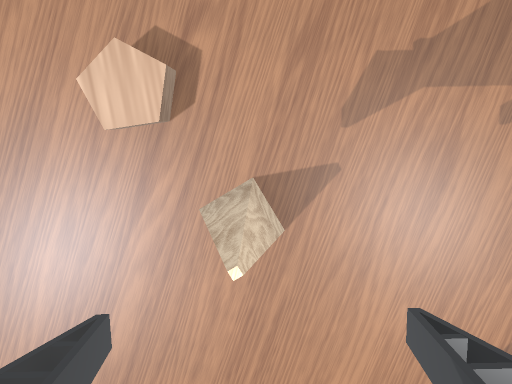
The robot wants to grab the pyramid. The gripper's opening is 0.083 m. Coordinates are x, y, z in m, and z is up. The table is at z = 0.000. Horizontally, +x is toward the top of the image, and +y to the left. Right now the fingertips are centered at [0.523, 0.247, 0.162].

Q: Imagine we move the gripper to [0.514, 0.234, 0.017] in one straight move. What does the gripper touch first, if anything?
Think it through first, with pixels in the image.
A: Path of the gripper's tip: [258, 328] to [276, 230]
Height above the table: 0.162 m to 0.017 m
After 0.135 m, the body of the gripper hits the pyramid at [227, 271].
Answer: The pyramid

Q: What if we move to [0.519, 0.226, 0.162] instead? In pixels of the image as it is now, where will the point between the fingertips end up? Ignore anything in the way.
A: [332, 341]

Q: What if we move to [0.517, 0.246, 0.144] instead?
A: [262, 319]
